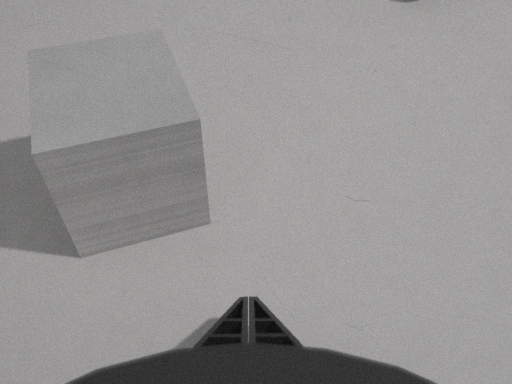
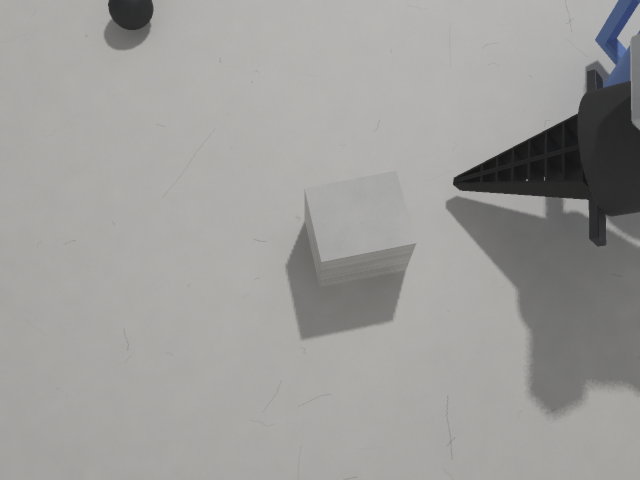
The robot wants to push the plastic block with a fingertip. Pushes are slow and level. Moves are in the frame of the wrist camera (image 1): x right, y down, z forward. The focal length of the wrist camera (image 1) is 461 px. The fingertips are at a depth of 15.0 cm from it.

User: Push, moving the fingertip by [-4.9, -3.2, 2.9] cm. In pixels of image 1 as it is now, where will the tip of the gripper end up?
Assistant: [124, 208]

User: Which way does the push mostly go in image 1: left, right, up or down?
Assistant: left

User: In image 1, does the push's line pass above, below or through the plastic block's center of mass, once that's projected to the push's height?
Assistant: Below it

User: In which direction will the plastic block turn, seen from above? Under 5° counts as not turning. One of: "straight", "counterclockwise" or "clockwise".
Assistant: clockwise

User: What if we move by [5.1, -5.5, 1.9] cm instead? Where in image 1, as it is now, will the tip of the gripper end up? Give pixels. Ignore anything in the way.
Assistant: [388, 147]

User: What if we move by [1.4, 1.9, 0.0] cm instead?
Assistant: [291, 371]

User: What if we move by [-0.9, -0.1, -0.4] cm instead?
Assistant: [219, 311]
